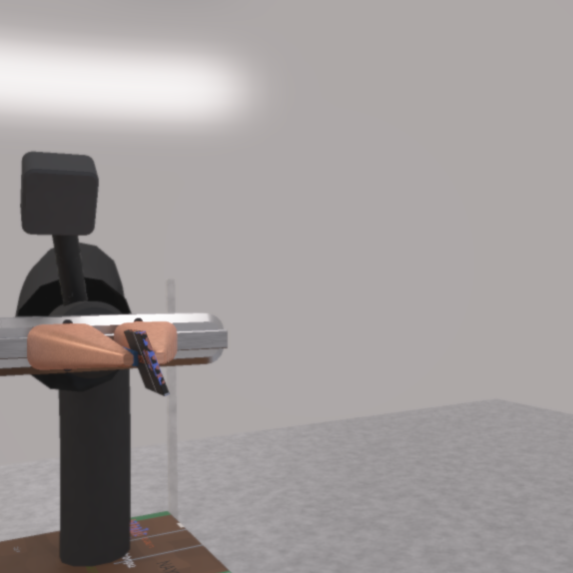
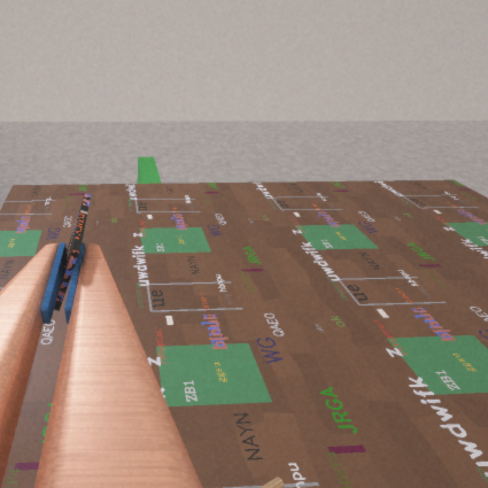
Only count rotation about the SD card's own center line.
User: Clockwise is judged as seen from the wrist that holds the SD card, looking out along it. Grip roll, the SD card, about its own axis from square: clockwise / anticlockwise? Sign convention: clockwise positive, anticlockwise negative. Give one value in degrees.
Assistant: 20
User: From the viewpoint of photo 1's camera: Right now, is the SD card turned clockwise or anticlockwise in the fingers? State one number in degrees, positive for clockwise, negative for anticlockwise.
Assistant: -20
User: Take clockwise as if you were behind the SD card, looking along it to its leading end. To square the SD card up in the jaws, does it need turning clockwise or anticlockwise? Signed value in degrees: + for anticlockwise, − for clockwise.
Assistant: 20
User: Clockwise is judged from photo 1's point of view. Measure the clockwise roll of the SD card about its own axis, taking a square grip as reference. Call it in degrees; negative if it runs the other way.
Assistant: -20
